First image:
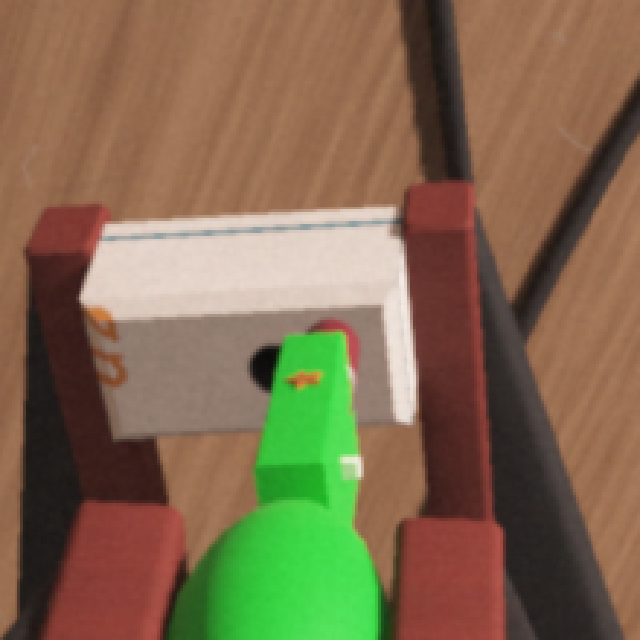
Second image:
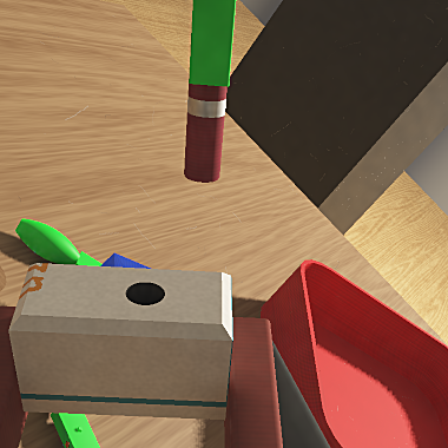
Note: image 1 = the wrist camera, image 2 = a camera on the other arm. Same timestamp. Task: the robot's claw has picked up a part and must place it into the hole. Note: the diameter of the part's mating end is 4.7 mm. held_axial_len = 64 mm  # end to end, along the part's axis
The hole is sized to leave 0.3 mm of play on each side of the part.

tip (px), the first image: x=331, y=345
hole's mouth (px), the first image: x=277, y=370
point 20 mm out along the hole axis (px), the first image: x=256, y=494
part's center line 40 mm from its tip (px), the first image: x=293, y=573
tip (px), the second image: x=201, y=176
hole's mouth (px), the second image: x=145, y=293
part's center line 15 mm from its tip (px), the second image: x=210, y=48
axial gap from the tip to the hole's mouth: 0.0124 m
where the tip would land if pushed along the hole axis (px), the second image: x=197, y=258
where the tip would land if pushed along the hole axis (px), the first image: x=340, y=273
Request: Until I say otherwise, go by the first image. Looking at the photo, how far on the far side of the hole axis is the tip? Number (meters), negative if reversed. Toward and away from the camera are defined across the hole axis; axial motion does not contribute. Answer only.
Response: -0.0105
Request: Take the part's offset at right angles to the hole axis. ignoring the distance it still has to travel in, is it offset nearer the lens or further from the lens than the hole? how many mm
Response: nearer the lens, 10.5 mm
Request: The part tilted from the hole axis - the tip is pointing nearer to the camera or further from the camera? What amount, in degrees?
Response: further, 9°
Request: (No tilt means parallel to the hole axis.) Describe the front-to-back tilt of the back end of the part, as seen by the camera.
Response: Leaning toward the camera
